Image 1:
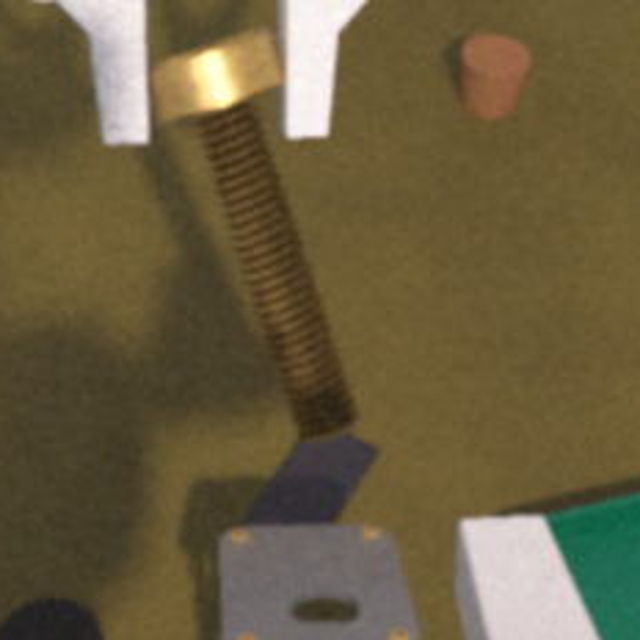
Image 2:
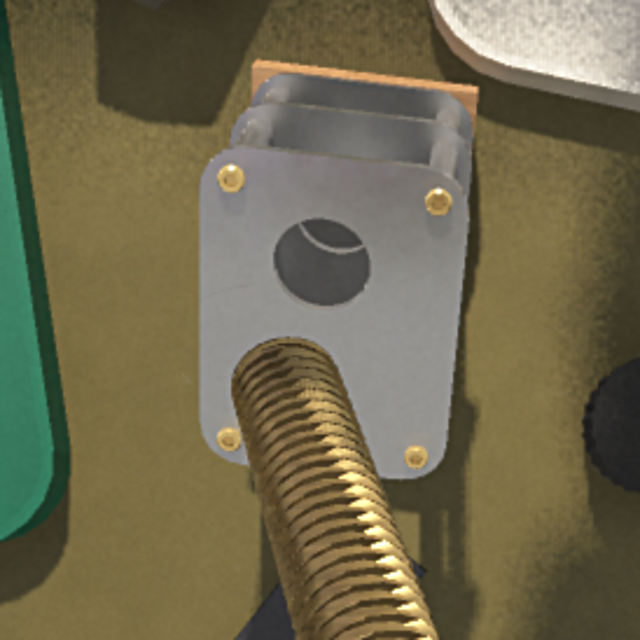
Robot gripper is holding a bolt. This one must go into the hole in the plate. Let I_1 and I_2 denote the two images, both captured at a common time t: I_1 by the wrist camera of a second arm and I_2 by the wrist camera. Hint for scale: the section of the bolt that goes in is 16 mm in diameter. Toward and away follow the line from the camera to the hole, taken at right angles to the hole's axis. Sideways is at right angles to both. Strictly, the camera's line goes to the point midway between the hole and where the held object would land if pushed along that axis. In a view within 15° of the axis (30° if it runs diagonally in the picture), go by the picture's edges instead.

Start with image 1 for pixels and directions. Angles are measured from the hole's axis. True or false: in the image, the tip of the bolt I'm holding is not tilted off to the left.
True
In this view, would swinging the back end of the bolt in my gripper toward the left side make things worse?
Yes
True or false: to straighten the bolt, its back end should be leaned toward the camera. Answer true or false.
true
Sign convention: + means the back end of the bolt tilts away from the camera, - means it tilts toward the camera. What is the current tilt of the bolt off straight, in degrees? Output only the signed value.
+6
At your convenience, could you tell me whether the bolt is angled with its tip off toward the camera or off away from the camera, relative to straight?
Toward
